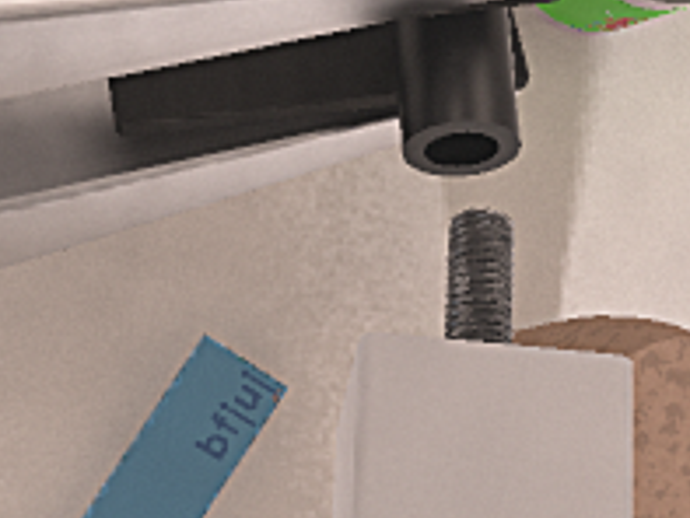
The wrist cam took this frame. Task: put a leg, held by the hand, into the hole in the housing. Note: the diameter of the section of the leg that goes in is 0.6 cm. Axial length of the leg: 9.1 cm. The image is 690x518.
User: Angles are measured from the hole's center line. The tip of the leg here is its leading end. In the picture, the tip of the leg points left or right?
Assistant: right
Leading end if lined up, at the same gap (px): (468, 224)
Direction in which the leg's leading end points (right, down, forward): [0.02, -0.90, 0.44]
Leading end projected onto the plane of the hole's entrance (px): (475, 149)
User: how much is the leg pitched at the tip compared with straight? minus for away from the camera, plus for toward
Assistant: -5°
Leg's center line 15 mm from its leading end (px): (477, 378)
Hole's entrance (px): (461, 149)
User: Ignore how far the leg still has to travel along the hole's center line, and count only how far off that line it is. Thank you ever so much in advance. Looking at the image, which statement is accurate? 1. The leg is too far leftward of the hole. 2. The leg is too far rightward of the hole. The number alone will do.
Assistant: 2
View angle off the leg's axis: 61 degrees
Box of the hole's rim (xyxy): [423, 132, 499, 167]
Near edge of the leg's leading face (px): (480, 207)
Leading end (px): (481, 223)
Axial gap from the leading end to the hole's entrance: 0.7 cm
